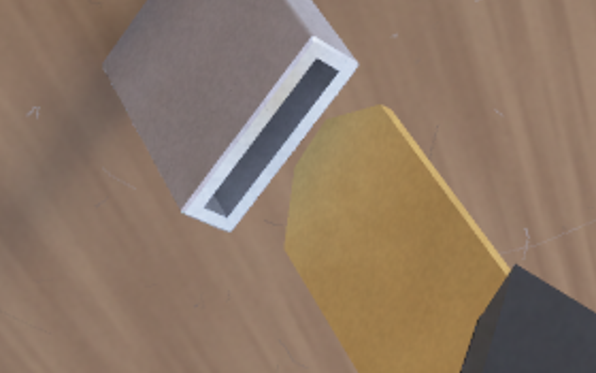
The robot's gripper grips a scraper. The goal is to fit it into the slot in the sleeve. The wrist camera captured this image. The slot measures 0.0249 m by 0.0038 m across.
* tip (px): [312, 144]
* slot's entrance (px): [270, 140]
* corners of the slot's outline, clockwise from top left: [316, 57], [339, 71], [227, 218], [203, 207]
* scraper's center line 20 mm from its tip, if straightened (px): [374, 236]
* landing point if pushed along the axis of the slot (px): [303, 130]
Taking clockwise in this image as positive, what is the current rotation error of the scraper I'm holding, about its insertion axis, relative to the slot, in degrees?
-4.9°
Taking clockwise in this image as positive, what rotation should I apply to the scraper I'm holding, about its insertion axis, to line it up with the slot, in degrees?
+4.9°
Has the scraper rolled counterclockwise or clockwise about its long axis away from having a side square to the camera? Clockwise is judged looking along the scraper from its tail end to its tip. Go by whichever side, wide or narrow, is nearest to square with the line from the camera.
counterclockwise
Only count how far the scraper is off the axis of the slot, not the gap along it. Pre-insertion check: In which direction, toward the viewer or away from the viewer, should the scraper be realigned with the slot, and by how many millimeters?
Toward the viewer, 1.3 mm
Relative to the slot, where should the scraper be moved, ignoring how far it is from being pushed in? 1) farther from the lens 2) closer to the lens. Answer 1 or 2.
2
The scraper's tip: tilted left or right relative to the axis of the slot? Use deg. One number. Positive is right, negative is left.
0.0
